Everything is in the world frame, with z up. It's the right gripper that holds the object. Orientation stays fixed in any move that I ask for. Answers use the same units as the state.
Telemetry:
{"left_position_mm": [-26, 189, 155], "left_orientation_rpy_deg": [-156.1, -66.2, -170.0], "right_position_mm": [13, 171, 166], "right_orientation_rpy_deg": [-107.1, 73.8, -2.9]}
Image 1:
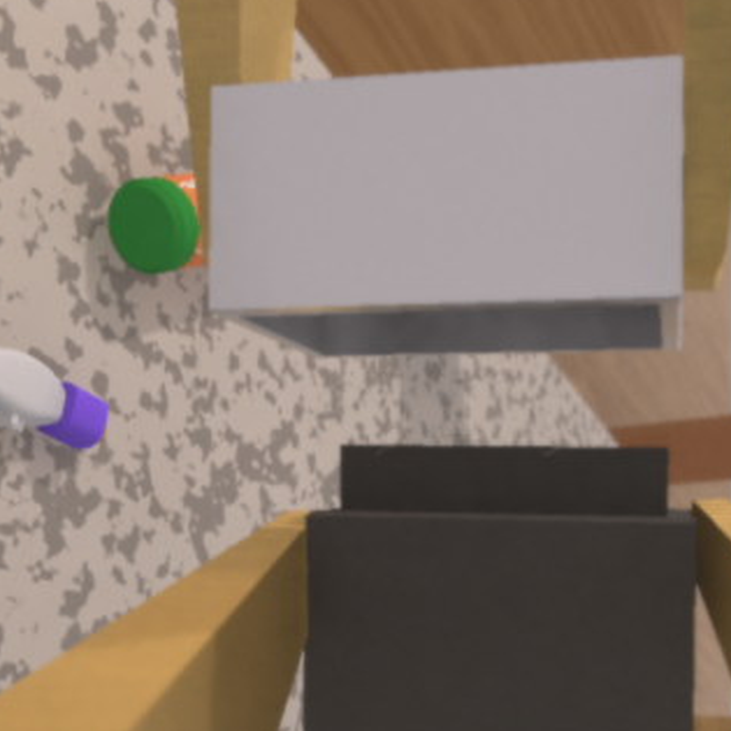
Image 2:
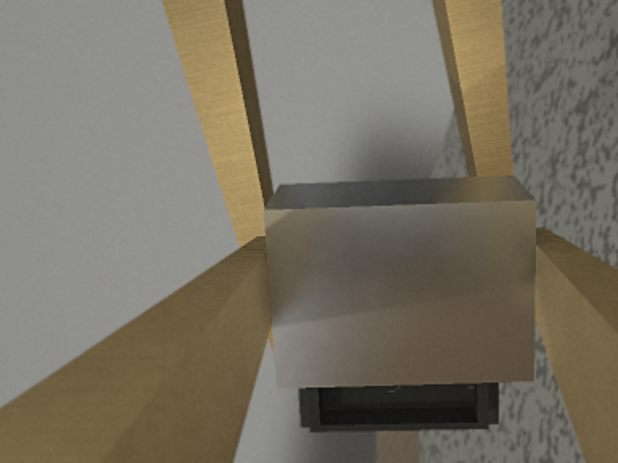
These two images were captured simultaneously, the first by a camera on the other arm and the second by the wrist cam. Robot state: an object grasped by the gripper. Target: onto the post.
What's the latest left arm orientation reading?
[-156.1, -66.2, -170.0]
